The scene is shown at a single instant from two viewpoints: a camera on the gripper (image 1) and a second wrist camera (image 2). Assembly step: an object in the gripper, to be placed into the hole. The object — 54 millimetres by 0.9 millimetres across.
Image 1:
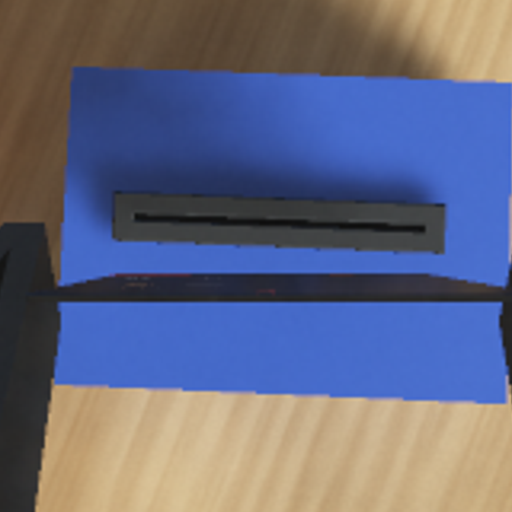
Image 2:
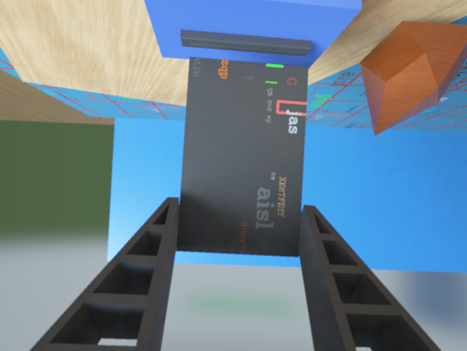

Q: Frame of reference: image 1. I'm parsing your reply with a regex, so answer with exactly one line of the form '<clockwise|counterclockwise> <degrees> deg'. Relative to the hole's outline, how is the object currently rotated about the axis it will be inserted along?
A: counterclockwise 2 deg

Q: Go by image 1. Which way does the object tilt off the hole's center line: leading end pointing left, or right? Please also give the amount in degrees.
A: left, 1°

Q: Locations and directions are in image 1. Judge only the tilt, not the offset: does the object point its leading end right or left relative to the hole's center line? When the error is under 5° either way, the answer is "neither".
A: neither

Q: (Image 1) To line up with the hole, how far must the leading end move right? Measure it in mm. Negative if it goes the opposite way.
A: 1

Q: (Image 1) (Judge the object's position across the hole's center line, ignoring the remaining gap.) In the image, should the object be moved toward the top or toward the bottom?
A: Top

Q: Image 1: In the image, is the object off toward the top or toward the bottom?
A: Bottom

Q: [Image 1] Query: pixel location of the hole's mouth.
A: (278,222)

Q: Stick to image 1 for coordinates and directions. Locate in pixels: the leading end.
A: (272,275)

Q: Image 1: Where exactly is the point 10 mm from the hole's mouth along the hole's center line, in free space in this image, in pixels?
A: (278,221)

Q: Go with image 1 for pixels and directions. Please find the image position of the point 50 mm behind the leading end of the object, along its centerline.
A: (278,285)

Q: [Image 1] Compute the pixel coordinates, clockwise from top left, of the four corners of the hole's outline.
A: (139,213), (418,224), (418,231), (139,220)

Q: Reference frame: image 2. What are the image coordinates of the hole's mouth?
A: (246,47)

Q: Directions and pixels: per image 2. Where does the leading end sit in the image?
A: (249,61)

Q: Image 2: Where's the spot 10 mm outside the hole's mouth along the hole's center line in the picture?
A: (245,68)

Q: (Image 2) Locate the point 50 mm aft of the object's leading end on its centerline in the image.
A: (243,172)

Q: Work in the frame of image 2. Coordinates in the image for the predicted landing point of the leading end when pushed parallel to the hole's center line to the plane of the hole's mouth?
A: (250,38)

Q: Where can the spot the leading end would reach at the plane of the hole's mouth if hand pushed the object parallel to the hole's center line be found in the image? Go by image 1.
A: (273,274)
